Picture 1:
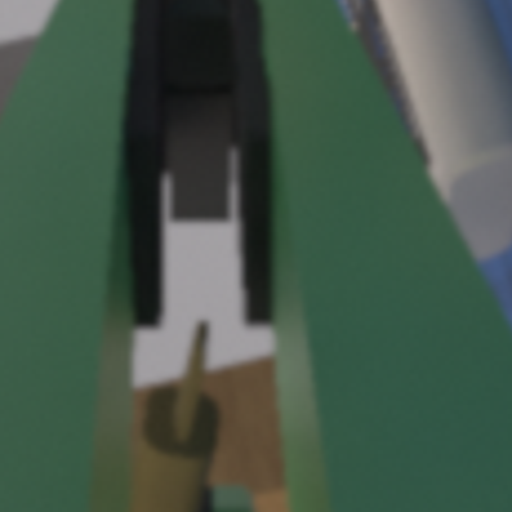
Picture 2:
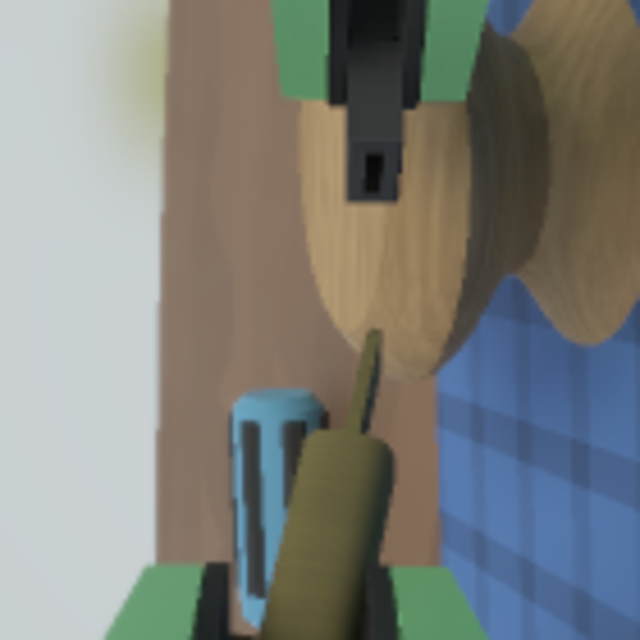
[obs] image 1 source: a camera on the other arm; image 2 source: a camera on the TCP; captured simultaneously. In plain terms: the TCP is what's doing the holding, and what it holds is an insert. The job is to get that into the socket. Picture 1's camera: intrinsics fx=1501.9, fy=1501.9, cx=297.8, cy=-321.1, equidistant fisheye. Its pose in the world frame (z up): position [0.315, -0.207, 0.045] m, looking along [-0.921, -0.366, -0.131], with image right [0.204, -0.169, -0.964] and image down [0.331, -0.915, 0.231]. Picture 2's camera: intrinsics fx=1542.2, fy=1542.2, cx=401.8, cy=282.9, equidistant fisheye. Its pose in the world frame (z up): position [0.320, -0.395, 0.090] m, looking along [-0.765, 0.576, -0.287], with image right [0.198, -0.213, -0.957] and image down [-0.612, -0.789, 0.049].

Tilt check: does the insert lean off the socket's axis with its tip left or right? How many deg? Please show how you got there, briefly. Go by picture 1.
Tip at (203, 335)
20 mm back along its center line: (172, 459)
If it were straight, that would be at (207, 461)
The difference has a component of 35.1 px left
At about 9.28 px/mm, that's 35.1 / 9.28 = 3.8 mm
Its rear end leans asin(3.8 / 20) = 11° that way, so its tip points right
Final answer: 11 degrees right
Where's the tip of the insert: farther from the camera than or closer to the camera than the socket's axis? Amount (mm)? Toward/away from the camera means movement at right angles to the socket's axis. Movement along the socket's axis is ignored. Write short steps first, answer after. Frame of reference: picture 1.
Picture 1: tip at (203, 335), socket at (200, 191)
Picture 2: tip at (376, 342), socket at (373, 173)
Let g be the gap along the axis, d the offset away from picture 1's camera, and s the offset to the right in picture 1
s ≈ 0.0 mm
In picture 1 it looks 14.8 mm out along the axis: 0.78 g - 0.63 d = 14.8
In picture 2 it looks 15.7 mm out along the axis: 0.74 g + 0.67 d + 0.04 s = 15.7
Solving: g = 20.0 mm, d = 1.3 mm
Final answer: 1.3 mm farther
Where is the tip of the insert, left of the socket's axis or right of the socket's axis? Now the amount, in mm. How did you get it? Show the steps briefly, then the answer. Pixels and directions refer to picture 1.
Tip at (203, 335), socket at (200, 191)
Gap along the axis ≈ 20.1 mm
Pushed straight in, it lands at (199, 182)
Its miss has a component of 0.4 px left
Scale that way ≈ 10.86 px/mm
Offset = 0.4 / 10.86 = 0.0 mm
Final answer: 0.0 mm
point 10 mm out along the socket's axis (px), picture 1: (202, 270)
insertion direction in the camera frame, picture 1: [0.02, -0.94, -0.33]
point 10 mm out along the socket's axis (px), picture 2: (375, 249)
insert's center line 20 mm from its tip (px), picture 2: (336, 525)
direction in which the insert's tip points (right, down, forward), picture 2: [0.16, -0.77, 0.62]
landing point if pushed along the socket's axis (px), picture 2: (372, 182)
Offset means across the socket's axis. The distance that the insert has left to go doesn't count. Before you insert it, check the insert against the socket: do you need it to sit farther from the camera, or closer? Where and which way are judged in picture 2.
Closer
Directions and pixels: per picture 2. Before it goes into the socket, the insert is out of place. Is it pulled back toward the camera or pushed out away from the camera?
Pushed out
